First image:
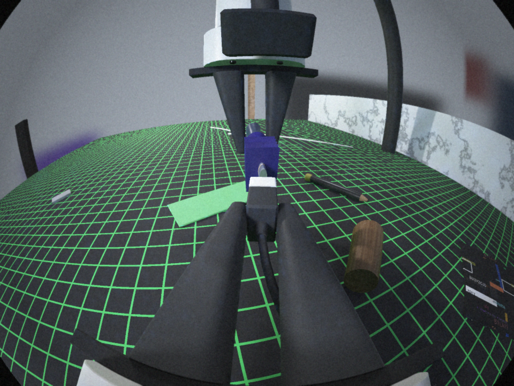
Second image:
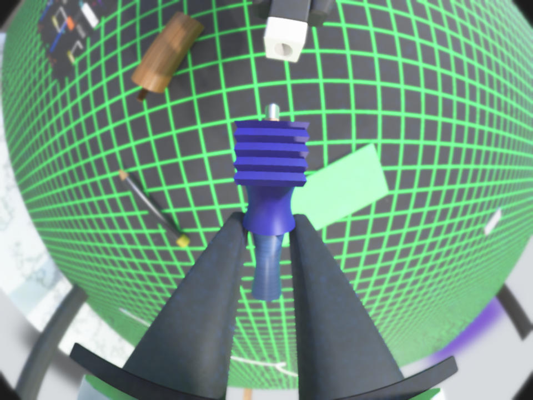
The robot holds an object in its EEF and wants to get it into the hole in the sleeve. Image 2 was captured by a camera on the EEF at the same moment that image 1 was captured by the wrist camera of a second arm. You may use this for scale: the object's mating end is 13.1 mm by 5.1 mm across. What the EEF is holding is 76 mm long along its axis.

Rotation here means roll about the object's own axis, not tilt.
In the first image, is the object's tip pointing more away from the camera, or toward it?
Toward
